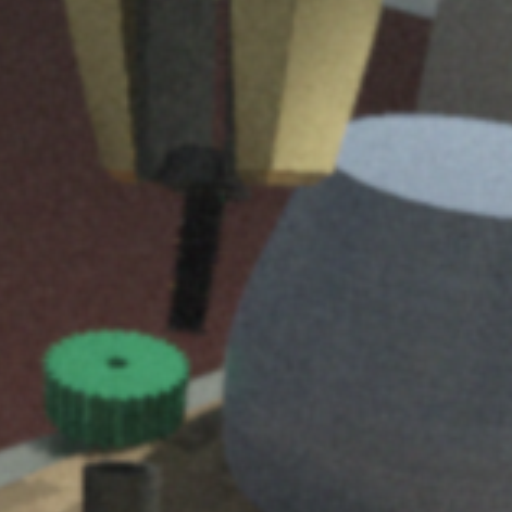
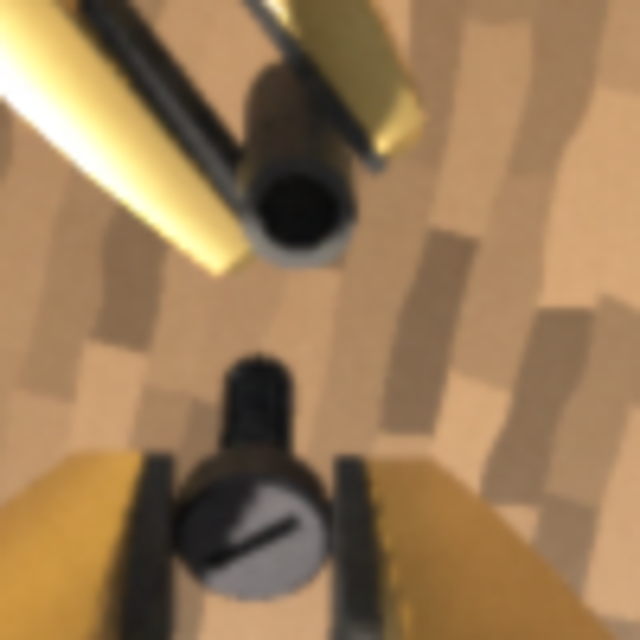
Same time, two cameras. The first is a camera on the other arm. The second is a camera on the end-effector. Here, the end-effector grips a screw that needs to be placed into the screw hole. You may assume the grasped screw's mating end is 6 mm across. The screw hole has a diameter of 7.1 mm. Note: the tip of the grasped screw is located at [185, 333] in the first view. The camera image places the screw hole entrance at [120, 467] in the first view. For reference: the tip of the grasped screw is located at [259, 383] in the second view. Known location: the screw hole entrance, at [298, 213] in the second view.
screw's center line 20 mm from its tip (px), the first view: [209, 172]
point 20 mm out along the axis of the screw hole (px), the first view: [123, 309]
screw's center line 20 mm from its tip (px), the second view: [253, 528]
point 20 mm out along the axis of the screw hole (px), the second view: [301, 288]
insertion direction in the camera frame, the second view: [-0.05, -0.43, 0.90]
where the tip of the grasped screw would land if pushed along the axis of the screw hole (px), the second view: [260, 312]
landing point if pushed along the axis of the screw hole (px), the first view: [180, 461]
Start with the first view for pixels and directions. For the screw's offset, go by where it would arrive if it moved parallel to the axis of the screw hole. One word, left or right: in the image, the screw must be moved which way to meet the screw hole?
left
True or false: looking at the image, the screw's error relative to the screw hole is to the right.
True
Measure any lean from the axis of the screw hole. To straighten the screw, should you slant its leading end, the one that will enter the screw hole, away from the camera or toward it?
away
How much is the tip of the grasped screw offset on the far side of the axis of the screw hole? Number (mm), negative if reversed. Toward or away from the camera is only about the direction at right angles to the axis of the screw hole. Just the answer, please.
+5
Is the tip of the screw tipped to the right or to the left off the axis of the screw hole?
left
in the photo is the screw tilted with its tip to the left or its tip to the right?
left
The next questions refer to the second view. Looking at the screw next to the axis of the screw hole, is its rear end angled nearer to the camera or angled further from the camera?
further
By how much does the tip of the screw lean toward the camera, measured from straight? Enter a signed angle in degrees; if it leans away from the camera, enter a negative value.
10°
